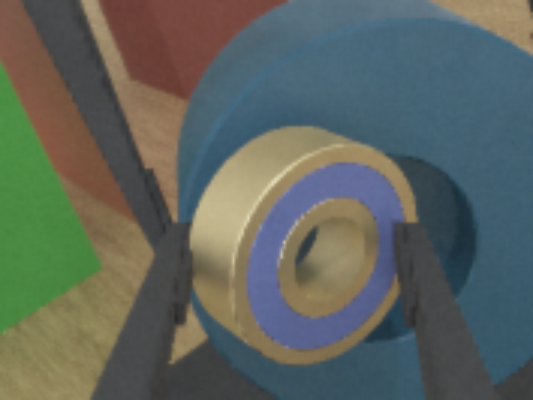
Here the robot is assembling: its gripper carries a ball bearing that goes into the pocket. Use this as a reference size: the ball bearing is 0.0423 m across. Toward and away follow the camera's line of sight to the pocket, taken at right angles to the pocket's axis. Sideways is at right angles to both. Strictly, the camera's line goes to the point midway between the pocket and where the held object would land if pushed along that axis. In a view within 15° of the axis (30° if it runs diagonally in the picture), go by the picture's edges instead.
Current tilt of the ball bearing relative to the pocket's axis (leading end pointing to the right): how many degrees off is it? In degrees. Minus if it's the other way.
-26

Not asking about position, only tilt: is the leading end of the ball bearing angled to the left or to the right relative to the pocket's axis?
Left

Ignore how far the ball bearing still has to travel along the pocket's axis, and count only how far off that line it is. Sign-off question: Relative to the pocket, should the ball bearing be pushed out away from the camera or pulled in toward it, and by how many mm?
Out away from the camera, 17.4 mm

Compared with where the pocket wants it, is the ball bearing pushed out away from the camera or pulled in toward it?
Pulled in

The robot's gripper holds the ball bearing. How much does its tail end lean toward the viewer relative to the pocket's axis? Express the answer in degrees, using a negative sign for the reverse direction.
-12

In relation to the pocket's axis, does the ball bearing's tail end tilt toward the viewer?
No

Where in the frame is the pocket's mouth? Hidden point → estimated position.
(378, 254)

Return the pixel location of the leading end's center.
(284, 233)

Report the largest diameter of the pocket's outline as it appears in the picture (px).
203 px

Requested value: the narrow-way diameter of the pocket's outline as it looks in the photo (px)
181 px

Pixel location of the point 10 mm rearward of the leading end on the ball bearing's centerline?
(316, 250)

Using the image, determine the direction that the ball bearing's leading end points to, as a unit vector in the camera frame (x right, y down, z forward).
[-0.57, -0.31, 0.76]

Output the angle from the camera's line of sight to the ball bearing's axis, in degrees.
41°

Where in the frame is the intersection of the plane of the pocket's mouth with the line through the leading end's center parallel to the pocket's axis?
(278, 213)

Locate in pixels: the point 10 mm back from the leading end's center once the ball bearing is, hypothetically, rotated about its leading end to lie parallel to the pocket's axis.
(291, 253)
